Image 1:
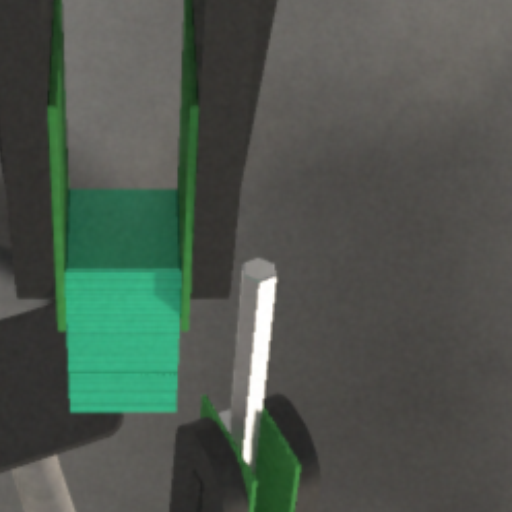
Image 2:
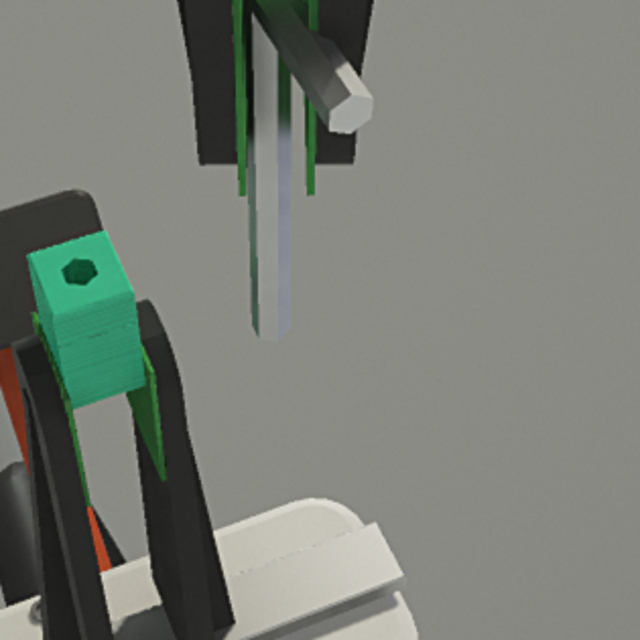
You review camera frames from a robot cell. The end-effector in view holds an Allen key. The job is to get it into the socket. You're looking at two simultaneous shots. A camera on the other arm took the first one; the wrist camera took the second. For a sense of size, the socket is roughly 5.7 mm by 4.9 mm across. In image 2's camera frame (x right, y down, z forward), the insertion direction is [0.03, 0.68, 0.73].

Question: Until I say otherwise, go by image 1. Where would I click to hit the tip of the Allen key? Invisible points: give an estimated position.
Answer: (259, 269)
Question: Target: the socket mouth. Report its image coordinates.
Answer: (123, 371)
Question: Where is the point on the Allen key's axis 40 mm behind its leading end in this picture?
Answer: (242, 446)
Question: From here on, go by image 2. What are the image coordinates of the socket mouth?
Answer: (79, 271)
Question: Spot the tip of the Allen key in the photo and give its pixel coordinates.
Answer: (271, 328)
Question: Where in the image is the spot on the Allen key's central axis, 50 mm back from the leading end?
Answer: (267, 45)
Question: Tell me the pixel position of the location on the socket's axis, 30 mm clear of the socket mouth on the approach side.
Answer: (55, 127)
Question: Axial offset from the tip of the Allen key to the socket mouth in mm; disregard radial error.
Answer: 10.2 mm
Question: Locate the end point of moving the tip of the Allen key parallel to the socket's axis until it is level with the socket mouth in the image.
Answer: (271, 372)
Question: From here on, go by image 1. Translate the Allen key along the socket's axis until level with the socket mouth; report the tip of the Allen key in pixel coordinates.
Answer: (264, 215)
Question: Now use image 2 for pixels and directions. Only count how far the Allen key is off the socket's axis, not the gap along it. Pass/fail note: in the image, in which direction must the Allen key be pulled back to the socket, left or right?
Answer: Left
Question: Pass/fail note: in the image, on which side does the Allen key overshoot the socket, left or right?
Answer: Right
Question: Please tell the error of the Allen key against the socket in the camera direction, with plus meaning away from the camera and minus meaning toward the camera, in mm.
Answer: -21.4 mm
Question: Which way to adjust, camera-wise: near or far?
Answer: Far.
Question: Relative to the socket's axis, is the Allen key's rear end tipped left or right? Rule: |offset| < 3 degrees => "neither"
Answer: neither
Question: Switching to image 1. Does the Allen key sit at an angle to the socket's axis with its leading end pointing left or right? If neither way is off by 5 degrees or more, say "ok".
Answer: ok
